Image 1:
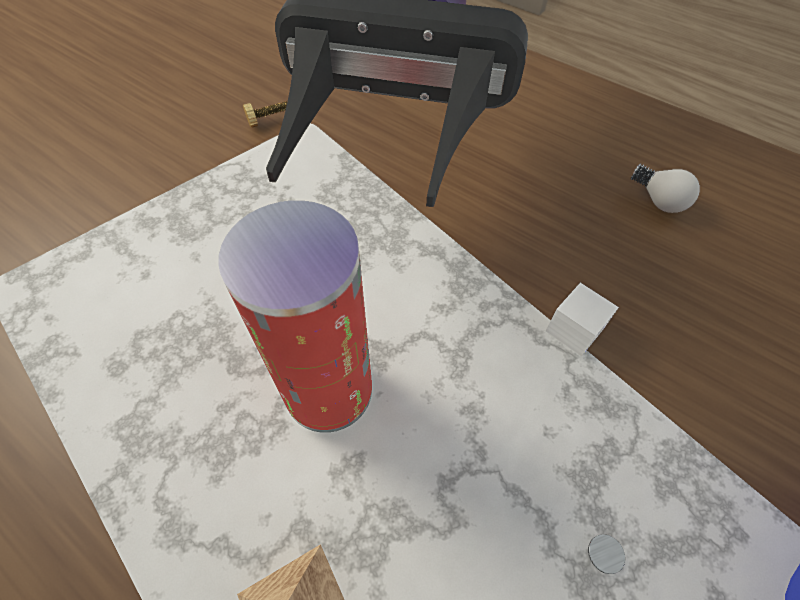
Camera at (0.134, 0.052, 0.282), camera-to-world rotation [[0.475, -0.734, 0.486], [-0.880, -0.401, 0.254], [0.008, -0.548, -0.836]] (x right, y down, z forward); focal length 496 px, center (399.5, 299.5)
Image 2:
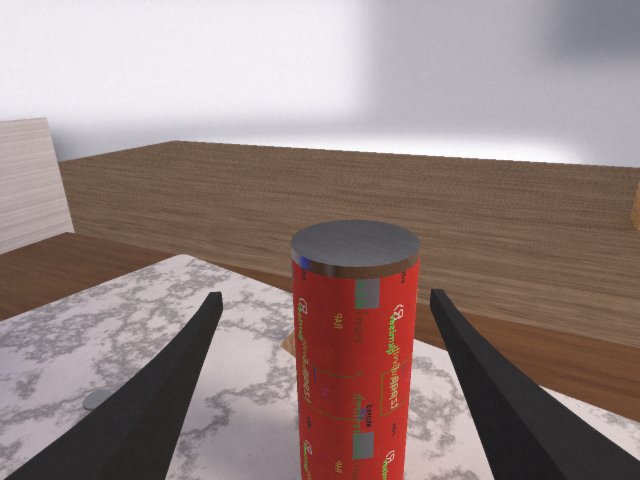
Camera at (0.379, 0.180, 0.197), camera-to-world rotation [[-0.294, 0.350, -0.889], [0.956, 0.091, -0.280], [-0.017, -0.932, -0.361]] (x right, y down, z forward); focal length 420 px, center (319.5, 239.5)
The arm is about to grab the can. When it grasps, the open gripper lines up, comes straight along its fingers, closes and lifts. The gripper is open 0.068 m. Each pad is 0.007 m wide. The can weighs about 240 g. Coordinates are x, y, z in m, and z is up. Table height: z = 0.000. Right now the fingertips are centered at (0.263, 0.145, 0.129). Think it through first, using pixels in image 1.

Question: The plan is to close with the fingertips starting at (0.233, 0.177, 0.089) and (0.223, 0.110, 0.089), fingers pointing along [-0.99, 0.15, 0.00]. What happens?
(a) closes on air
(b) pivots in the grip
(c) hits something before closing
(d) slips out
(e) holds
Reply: Open fingertips: (266, 266) and (375, 341)
Their height above the table: 0.089 m
Way in: clear.
The fingers overlap it by 0.019 m from their tips.
Width at the pads: 0.050 m
Once gripped, the pads press on it about 15° from head-on.
Weight: about 240 g
Center of mass: (313, 336)
The pads can hold that.
Answer: e
